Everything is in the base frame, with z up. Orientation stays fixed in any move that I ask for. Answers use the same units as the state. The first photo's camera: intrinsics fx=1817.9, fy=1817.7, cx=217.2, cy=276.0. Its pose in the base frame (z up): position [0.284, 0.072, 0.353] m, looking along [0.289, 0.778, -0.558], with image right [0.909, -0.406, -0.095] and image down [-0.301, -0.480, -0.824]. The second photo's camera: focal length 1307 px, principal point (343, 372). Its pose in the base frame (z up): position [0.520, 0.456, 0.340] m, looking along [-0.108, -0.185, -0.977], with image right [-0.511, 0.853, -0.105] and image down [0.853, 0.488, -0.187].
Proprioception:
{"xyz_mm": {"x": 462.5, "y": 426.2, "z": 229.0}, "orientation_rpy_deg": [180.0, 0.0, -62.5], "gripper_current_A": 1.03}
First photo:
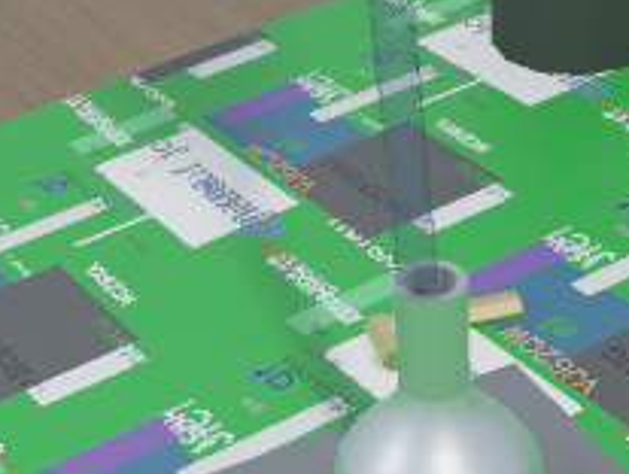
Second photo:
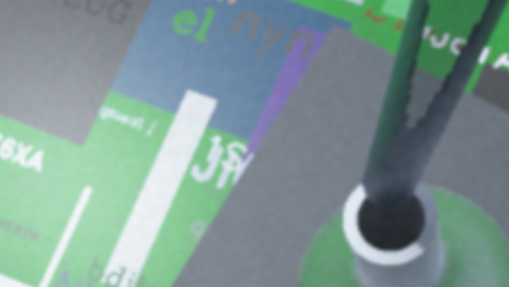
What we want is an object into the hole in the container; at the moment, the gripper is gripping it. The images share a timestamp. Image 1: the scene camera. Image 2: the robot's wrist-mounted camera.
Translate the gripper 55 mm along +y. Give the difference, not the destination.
{"x": 0.0, "y": 55.0, "z": 0.0}
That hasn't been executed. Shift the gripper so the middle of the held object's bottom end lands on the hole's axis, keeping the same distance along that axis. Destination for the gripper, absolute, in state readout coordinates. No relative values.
{"x": 467.7, "y": 429.4, "z": 229.0}
